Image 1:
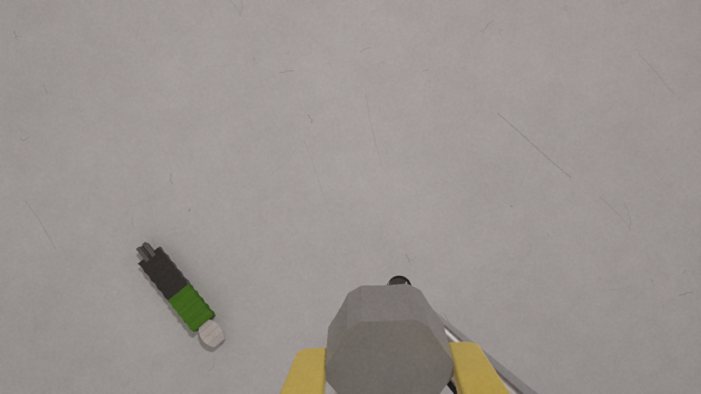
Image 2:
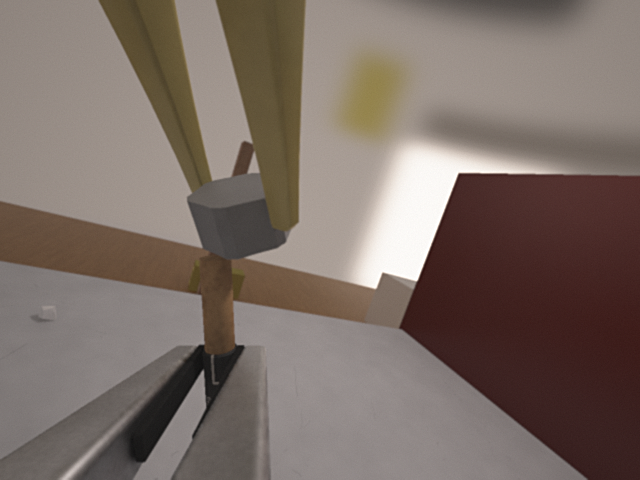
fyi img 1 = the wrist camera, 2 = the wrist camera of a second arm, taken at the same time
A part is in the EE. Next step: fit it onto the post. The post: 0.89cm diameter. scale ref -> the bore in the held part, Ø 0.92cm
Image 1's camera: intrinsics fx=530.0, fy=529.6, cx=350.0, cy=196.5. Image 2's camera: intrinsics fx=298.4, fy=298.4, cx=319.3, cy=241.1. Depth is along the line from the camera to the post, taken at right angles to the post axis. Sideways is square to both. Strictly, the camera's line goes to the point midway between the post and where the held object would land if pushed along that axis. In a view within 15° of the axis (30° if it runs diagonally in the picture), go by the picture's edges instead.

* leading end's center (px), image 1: (385, 330)
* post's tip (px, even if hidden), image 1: (369, 358)
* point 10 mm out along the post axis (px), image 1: (363, 371)
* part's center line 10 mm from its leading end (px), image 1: (388, 356)
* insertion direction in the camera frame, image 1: [0.17, -0.01, 0.99]
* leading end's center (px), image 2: (249, 234)
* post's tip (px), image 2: (215, 257)
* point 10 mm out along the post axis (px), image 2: (213, 223)
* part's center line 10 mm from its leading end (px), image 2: (242, 204)
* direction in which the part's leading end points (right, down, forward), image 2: [0.09, 0.86, 0.49]
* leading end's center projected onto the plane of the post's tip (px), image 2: (250, 255)
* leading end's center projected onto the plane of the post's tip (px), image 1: (388, 324)

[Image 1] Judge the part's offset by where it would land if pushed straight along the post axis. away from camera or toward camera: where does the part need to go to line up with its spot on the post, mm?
away from camera, 10 mm

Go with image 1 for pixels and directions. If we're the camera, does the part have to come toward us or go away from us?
away from us

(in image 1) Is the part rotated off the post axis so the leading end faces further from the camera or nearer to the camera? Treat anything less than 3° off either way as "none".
nearer

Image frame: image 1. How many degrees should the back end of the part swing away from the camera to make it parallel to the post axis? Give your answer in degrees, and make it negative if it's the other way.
-15.2

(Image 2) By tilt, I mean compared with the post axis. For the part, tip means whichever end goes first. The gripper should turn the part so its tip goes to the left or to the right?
So the tip goes to the left.
